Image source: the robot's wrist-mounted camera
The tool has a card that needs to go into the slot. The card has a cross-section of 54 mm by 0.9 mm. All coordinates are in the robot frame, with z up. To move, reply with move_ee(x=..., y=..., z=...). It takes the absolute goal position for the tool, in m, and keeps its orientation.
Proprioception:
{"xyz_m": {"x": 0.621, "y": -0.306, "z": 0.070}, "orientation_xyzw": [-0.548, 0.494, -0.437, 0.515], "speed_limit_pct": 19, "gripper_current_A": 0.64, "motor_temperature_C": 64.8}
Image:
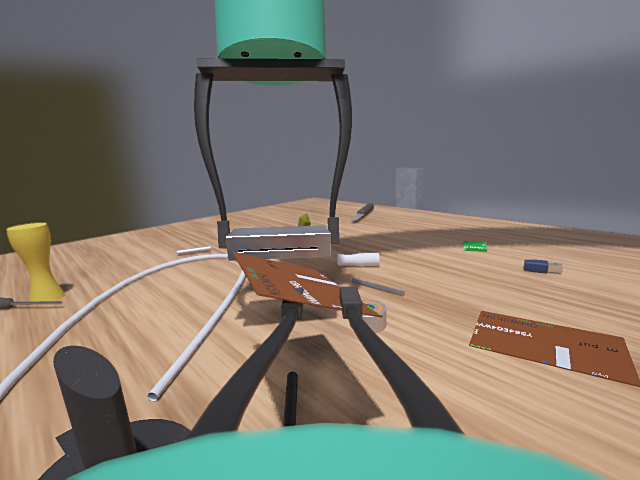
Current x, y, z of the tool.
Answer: {"x": 0.621, "y": -0.306, "z": 0.070}
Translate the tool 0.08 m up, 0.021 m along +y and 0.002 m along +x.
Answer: move_ee(x=0.623, y=-0.285, z=0.150)
